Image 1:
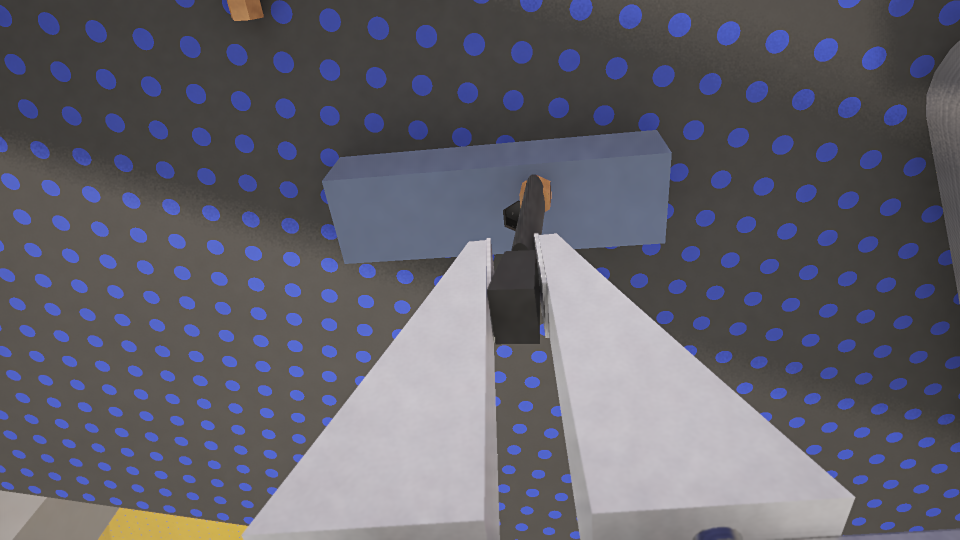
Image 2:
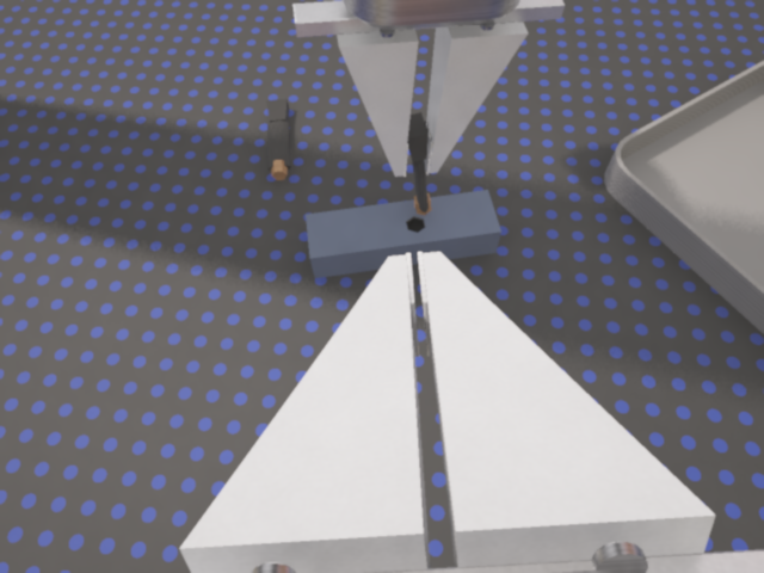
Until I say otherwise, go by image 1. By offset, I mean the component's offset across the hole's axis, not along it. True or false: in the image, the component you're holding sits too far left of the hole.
False

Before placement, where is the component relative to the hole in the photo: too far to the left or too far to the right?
It's too far to the right.

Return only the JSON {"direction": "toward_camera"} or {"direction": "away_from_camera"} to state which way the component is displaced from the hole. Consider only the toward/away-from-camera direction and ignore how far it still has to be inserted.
{"direction": "toward_camera"}

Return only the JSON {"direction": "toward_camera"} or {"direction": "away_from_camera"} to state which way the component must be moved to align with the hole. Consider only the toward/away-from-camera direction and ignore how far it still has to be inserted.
{"direction": "away_from_camera"}

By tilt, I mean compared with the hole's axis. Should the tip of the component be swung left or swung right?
It should be swung left.

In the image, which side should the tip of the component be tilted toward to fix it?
Left

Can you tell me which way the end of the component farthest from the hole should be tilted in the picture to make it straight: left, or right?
Right
